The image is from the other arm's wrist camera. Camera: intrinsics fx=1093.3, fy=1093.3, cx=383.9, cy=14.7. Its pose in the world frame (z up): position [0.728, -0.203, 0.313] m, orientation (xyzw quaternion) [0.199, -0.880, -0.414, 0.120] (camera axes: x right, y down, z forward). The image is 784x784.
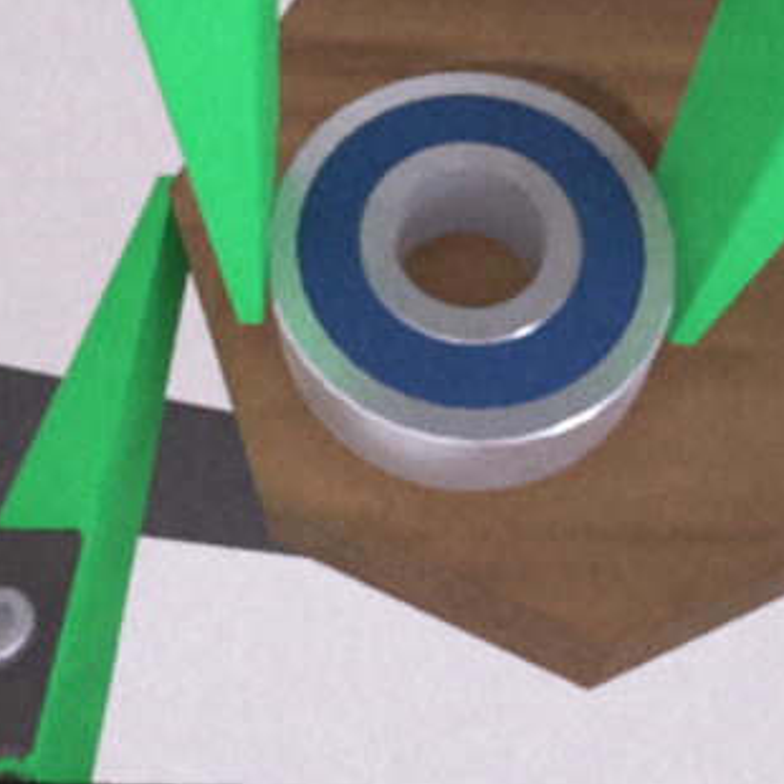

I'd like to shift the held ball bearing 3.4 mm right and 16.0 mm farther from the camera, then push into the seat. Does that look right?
No. Tilt the held ball bearing's tail end 3° farther from the camera, pivoting on its leading end. Then make that move, and slide it straight in.
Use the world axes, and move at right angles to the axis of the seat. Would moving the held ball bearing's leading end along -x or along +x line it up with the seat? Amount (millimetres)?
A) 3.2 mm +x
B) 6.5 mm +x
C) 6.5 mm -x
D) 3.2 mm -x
C
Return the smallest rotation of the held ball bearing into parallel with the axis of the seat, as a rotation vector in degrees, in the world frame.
[2, 1, -1]
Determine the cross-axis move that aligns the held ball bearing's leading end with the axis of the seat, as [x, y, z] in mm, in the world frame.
[-6.5, -2.5, -14.8]
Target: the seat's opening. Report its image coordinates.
[510, 187]
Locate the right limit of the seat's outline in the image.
[684, 212]
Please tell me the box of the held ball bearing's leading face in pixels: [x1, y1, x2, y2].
[277, 138, 652, 489]
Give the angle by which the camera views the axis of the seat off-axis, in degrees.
33
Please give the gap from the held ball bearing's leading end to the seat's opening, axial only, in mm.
3.7
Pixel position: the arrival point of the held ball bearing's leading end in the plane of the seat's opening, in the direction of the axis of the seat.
[462, 312]
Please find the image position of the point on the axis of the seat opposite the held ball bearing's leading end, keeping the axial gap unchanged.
[513, 168]
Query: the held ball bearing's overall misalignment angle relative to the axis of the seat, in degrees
3
